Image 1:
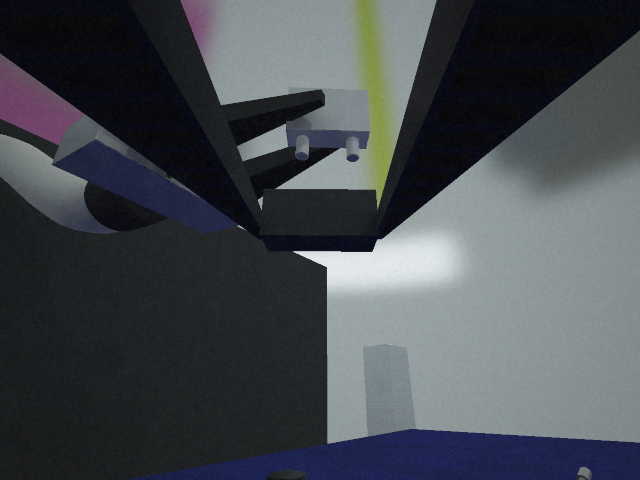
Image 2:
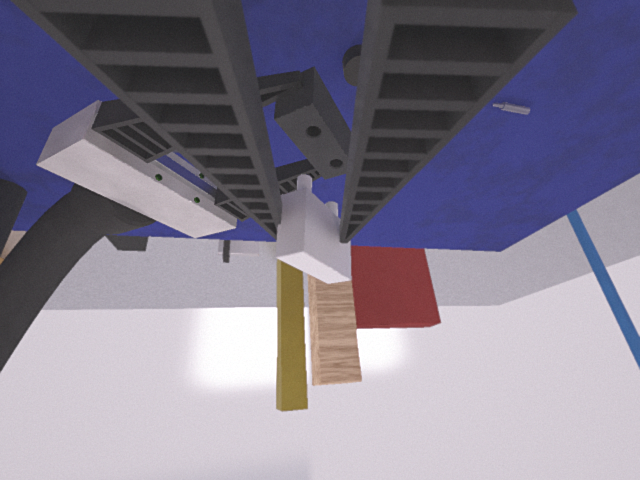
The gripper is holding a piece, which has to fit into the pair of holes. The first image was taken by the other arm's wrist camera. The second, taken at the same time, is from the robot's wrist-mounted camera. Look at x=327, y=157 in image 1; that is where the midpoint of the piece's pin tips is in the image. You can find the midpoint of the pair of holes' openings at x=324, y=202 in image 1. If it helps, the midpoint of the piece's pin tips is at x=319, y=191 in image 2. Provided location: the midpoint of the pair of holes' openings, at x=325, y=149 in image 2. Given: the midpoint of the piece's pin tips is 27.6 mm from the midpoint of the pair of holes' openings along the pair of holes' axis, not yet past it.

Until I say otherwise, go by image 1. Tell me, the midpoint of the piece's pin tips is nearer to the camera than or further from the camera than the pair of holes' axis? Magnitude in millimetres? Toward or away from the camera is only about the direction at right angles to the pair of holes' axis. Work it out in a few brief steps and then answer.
Image 1: leading end at x=327, y=157, pair of holes at x=324, y=202
Image 2: leading end at x=319, y=191, pair of holes at x=325, y=149
Let g be the gap along the axis, d the offset away from image 1's camera, and s the offset to the right in image 1
s ≈ 1.4 mm
In image 1 it looks 26.3 mm out along the axis: 0.87 g - 0.5 d = 26.3
In image 2 it looks -3.4 mm across the axis (right is positive): 0.88 d + 0.47 s = -3.4
Solving: g = 27.6 mm, d = -4.6 mm
So: nearer, 4.6 mm
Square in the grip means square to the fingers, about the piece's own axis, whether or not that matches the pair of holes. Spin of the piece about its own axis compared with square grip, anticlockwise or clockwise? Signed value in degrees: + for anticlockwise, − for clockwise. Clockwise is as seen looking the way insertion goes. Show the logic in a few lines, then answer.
Across its leading end, its midline runs from x=295, y=156 to x=359, y=158
Square in the fingers, that would run from x=300, y=166 to x=356, y=148
So it's rolled about 30° anticlockwise
So: 30
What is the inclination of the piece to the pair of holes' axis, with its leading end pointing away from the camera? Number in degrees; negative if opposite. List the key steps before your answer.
Leading end at x=327, y=157
30 mm back along its center line: x=327, y=118
If it were straight, that would be at x=327, y=118
The difference has a component of 0.1 px further from the camera
At about 1.21 px/mm, that's 0.1 / 1.21 = 0.1 mm
Its back end leans asin(0.1 / 30) = 0° that way
So: 0
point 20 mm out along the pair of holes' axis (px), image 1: x=325, y=173
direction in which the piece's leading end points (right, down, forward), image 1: [-0.01, 0.93, -0.36]
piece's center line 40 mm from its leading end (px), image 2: x=317, y=257
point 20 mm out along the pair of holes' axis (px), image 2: x=325, y=177
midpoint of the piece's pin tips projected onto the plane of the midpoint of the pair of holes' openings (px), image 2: x=320, y=153
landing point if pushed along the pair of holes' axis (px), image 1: x=327, y=198
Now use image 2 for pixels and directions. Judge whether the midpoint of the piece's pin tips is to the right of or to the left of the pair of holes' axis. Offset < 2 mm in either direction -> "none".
left
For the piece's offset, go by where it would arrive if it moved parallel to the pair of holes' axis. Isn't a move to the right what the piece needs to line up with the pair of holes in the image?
Yes
